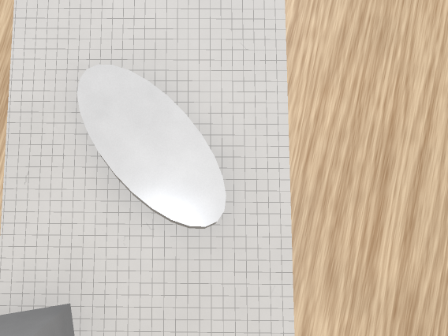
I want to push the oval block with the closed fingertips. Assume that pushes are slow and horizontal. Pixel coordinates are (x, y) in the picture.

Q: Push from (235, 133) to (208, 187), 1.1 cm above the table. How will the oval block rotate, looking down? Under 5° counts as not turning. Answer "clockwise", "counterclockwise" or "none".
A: clockwise
